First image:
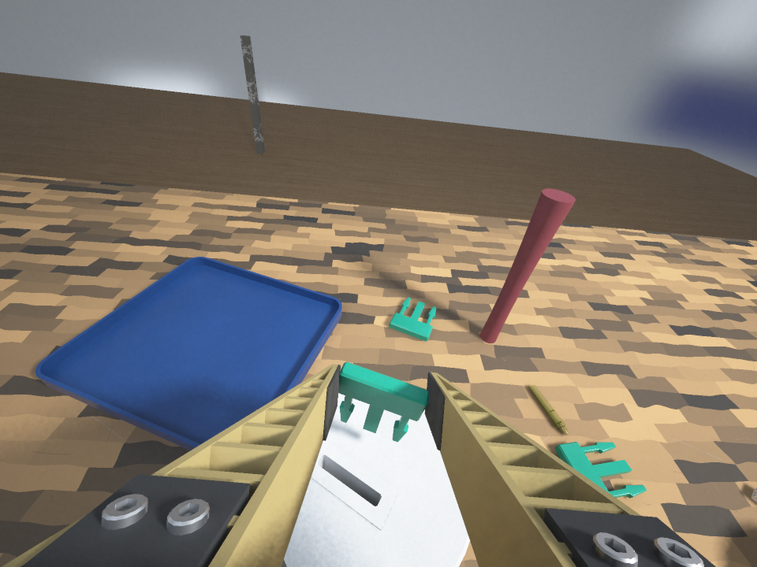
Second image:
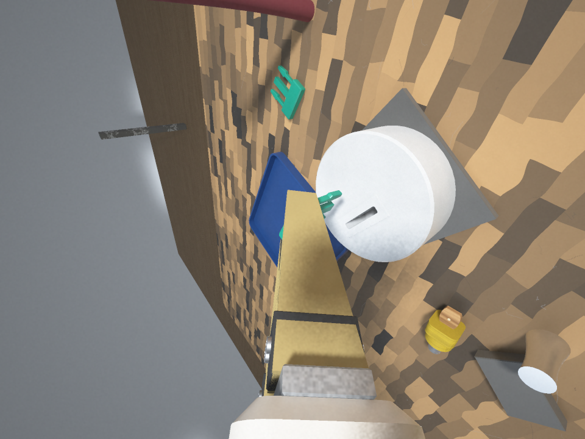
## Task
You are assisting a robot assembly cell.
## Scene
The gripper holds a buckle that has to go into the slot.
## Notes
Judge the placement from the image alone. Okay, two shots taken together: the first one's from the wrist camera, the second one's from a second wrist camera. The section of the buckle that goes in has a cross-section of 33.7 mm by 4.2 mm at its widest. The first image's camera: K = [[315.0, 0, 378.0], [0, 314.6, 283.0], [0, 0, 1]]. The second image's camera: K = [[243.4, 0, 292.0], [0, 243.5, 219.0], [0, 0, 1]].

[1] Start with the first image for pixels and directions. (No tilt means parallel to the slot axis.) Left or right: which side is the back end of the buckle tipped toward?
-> Right
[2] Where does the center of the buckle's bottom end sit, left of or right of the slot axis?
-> right
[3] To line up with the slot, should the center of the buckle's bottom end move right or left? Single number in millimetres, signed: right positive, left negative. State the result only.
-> -6.7
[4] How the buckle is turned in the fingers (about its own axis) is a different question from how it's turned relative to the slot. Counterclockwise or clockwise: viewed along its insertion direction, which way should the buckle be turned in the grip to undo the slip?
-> It should be turned counterclockwise in the grip.
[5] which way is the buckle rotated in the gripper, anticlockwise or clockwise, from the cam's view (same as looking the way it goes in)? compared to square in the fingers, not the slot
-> clockwise
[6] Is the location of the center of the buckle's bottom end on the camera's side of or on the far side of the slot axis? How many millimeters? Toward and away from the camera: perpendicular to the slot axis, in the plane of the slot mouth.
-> 18.2 mm to the far side
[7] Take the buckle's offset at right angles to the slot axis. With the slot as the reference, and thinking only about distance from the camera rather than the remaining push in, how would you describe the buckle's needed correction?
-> Closer to the camera
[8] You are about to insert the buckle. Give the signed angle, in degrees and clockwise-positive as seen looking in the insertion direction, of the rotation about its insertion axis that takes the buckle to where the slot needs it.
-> +14°
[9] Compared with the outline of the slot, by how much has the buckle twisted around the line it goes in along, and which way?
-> Anticlockwise, 14°.
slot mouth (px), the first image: [348, 479]
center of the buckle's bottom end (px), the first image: [370, 427]
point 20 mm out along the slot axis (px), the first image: [350, 463]
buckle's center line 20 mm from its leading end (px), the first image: [376, 408]
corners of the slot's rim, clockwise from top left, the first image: [323, 453], [382, 495], [376, 507], [316, 463]
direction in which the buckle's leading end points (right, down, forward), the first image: [-0.16, 0.74, 0.66]
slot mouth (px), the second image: [360, 218]
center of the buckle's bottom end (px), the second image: [331, 205]
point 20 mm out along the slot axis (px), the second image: [343, 227]
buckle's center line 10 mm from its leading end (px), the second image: [322, 209]
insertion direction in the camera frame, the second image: [0.76, -0.33, 0.56]
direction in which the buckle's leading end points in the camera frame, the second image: [0.74, -0.30, 0.61]
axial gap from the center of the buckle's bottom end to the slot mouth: 18.6 mm
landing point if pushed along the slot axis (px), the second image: [346, 198]
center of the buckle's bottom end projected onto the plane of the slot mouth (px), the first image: [367, 443]
